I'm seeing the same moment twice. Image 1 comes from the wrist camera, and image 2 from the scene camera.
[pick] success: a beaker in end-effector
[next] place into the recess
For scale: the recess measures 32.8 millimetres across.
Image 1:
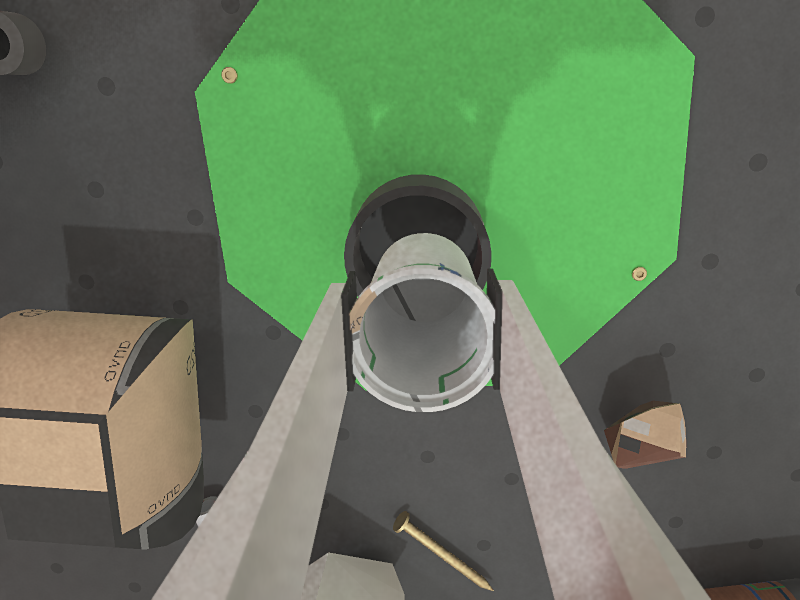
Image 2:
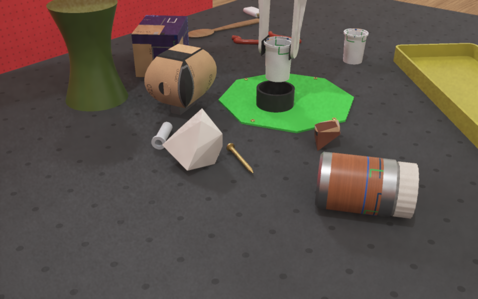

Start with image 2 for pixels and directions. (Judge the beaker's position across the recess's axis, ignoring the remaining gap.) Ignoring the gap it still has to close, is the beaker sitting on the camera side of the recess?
Yes

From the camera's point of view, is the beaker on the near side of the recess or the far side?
The near side.

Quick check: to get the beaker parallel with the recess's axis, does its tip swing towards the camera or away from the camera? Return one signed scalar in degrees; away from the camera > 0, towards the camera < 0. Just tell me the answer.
0

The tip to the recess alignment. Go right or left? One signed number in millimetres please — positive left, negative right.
+1.2

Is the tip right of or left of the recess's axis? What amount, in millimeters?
1.2 mm right
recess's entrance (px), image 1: (417, 259)
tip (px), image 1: (424, 279)
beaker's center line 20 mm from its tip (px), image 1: (423, 311)
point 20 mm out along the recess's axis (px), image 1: (415, 285)
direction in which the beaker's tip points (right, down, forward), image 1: [0.04, -0.34, 0.94]
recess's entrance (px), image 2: (275, 87)
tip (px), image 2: (277, 77)
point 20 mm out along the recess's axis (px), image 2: (276, 68)
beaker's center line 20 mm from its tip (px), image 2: (278, 57)
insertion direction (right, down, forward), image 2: [-0.01, 0.86, 0.52]
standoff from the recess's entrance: 11.8 mm
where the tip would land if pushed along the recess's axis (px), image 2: (276, 88)
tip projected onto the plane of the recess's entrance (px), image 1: (424, 265)

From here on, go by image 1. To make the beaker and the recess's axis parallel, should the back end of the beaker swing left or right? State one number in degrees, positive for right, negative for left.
0
